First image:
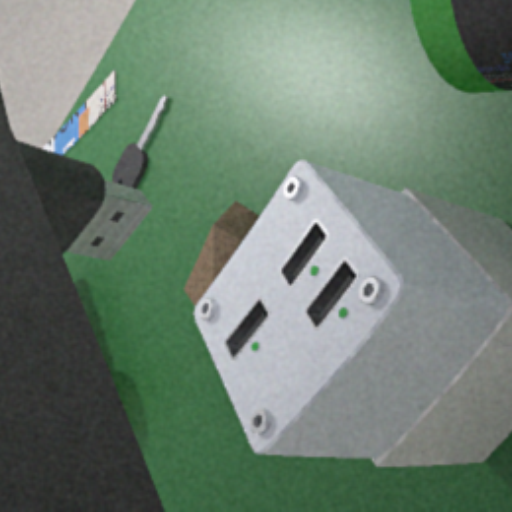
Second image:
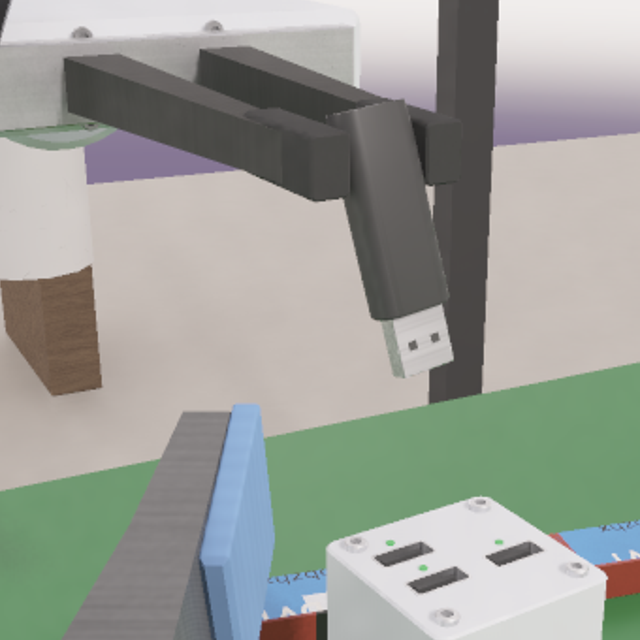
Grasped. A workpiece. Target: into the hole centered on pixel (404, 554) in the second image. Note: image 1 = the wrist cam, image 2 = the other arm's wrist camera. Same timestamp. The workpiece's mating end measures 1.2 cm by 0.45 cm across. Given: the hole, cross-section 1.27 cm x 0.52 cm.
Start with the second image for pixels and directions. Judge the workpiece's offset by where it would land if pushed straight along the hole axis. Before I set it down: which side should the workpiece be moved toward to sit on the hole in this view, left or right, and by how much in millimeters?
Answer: Left, 3.3 millimeters
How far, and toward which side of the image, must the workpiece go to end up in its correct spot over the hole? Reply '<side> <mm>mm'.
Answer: left 3.3mm
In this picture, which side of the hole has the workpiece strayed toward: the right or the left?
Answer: It has strayed toward the right.
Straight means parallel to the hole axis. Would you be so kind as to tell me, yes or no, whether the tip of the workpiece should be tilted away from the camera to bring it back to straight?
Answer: Yes
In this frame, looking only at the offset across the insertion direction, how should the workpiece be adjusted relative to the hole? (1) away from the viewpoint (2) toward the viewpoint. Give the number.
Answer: 1
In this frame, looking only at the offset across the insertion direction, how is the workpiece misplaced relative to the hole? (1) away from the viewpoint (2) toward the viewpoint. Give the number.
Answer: 2
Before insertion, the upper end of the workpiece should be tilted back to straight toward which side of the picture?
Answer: Right
